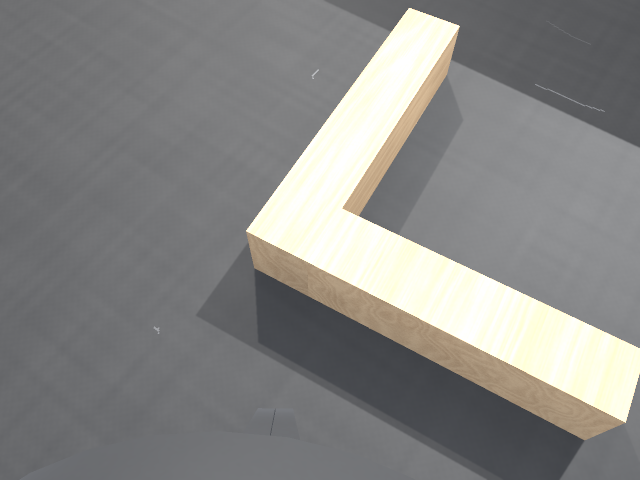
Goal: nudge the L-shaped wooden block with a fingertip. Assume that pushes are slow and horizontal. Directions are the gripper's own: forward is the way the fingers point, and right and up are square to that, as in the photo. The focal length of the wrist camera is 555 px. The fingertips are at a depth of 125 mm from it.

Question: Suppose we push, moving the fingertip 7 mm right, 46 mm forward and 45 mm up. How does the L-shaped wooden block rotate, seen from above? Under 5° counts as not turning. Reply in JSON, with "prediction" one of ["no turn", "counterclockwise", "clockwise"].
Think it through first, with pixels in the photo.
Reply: The push goes from [275, 416] to [314, 184].
In the photo, it goes mostly up.
The center of mass is at [401, 211]. Projected to the push's height, it's at [402, 207].
The push's line passes left of the center of mass.
Pushing up, left of the center of mass, turns it clockwise.
Answer: {"prediction": "clockwise"}

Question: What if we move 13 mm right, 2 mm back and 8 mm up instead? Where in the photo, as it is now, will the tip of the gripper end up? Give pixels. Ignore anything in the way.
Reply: [333, 392]

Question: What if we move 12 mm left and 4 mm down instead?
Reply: [221, 430]

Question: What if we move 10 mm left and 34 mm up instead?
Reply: [224, 271]

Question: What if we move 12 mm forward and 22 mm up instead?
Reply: [279, 304]

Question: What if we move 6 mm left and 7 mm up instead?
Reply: [249, 389]
